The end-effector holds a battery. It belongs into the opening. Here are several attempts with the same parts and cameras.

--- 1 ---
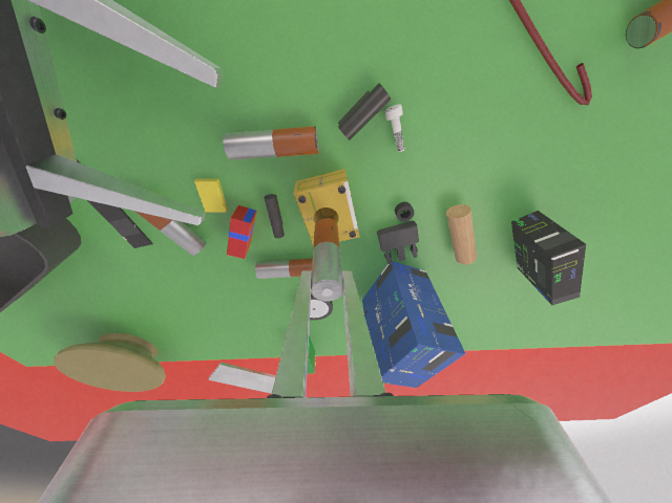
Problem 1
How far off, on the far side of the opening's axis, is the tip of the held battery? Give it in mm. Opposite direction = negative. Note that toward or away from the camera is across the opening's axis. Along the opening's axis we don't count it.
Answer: 0.0

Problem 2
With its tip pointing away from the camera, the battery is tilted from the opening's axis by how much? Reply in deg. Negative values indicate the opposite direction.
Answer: 0
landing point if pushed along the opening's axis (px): (326, 218)

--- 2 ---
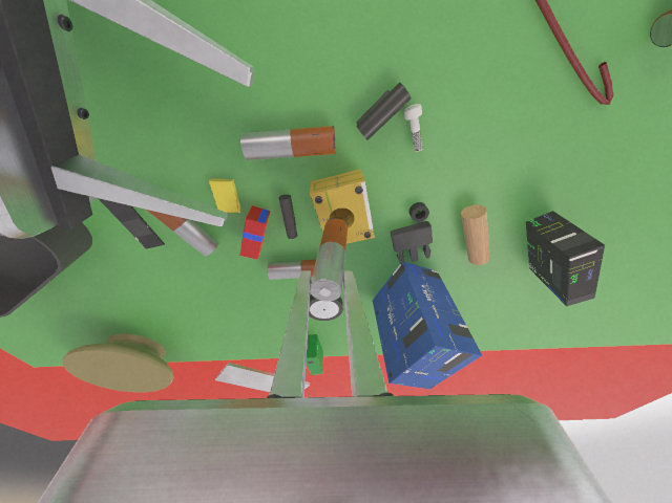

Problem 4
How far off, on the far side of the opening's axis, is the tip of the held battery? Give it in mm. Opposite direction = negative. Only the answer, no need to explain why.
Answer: 0.0

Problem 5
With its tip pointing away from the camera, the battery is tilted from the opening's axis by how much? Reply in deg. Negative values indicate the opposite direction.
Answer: +1
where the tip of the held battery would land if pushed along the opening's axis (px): (335, 219)

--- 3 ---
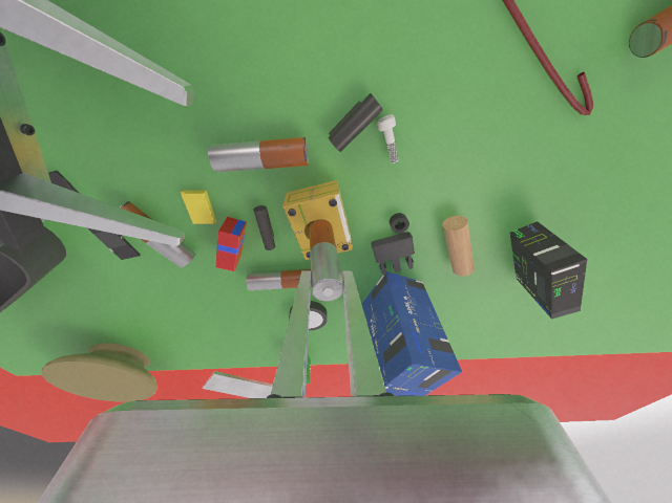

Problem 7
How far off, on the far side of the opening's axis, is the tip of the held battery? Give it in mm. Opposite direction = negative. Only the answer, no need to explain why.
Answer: -3.3

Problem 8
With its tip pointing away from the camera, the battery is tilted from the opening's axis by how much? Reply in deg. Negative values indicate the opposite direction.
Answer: +2
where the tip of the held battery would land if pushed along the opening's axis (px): (321, 228)

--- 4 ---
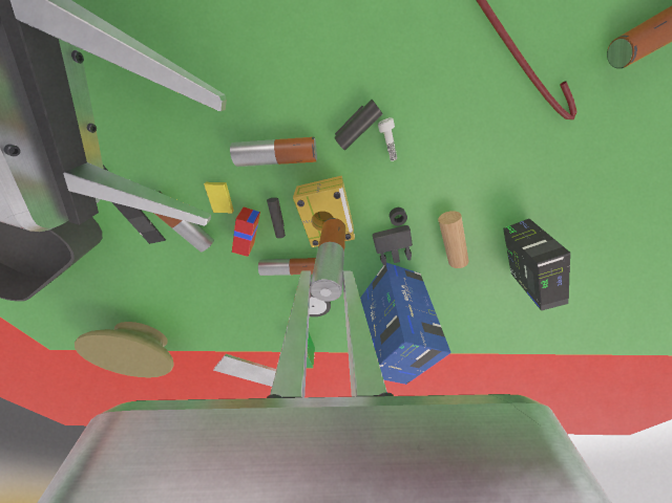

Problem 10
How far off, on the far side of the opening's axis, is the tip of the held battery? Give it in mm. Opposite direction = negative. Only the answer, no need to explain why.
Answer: -10.1
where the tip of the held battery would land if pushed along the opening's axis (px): (334, 212)

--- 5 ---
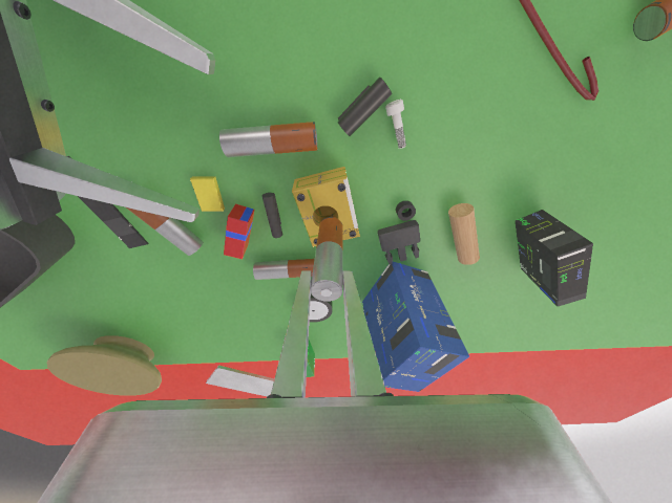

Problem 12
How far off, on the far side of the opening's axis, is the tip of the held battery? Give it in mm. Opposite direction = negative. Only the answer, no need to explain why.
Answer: +2.8

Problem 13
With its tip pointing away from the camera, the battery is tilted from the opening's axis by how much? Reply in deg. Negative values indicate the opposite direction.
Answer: -1
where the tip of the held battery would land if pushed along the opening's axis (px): (330, 220)

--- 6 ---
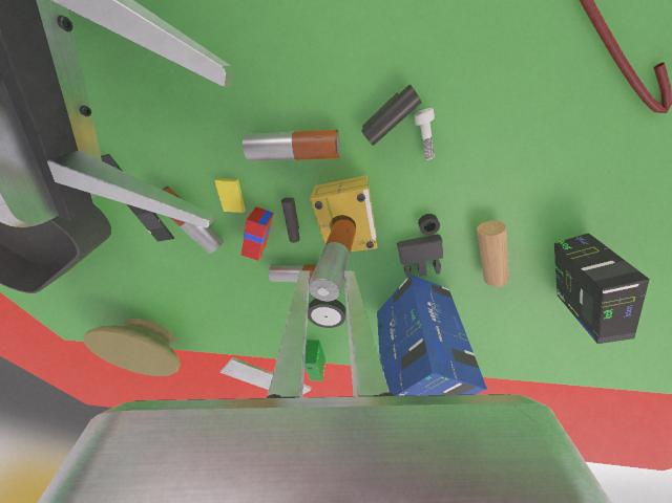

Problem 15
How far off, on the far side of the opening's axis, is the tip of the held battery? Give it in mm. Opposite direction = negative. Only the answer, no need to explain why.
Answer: +0.9
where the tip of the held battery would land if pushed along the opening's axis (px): (344, 227)

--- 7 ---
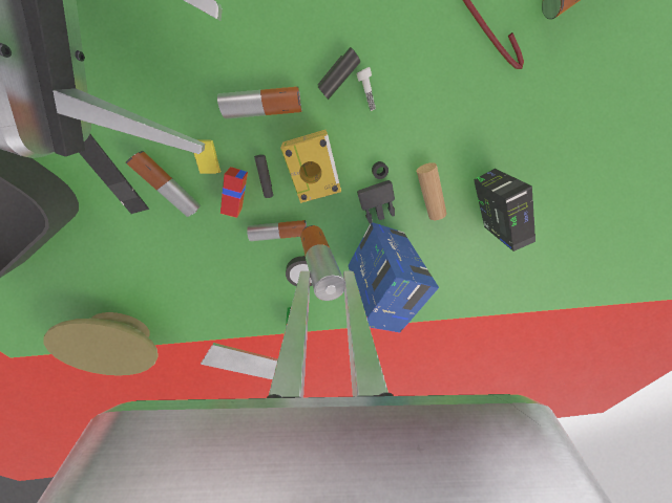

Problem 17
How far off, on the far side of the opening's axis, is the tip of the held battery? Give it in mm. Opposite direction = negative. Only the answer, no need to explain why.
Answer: +29.7

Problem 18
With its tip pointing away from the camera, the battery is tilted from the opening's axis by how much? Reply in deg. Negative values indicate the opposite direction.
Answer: +4
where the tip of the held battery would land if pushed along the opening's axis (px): (310, 202)
